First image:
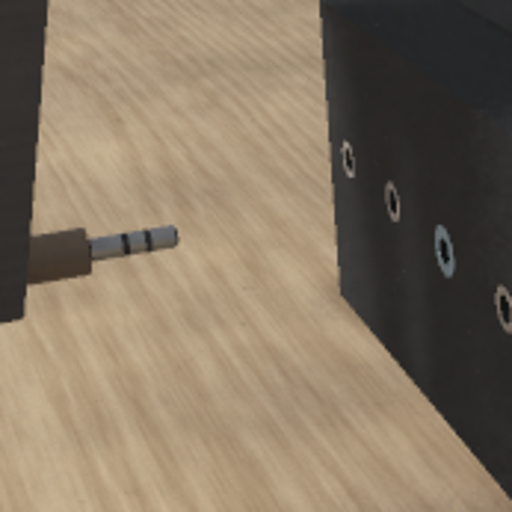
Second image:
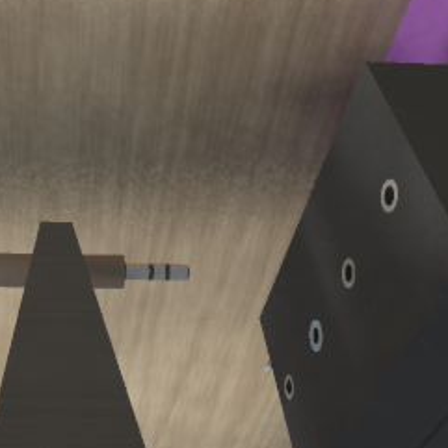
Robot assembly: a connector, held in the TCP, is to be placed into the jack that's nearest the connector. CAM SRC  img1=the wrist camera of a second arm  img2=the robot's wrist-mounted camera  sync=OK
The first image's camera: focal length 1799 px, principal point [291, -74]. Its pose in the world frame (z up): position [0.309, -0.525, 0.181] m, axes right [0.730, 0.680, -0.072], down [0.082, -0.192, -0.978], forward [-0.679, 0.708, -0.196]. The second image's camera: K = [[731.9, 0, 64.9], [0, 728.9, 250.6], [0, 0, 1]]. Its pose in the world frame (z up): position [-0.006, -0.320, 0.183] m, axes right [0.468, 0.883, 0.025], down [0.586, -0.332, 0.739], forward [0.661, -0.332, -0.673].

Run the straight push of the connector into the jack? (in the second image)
Yes. It's lined up and straight, so slide it straight in.
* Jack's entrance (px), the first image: [392, 201]
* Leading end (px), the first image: [176, 235]
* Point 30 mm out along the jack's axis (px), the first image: [209, 233]
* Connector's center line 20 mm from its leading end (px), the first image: [47, 257]
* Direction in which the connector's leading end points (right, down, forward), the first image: [0.96, -0.12, 0.26]
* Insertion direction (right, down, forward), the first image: [0.96, -0.12, 0.26]
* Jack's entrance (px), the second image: [348, 273]
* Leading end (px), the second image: [188, 272]
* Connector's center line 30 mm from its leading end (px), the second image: [47, 270]
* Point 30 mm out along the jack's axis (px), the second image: [211, 270]
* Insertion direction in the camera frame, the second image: [1.00, 0.02, 0.06]
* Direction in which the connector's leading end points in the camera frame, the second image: [1.00, 0.01, 0.05]
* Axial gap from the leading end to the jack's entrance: 35 mm
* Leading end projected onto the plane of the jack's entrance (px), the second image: [349, 275]
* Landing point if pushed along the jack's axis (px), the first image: [392, 199]

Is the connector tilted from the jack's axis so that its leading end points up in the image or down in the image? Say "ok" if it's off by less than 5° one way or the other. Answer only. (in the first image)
ok
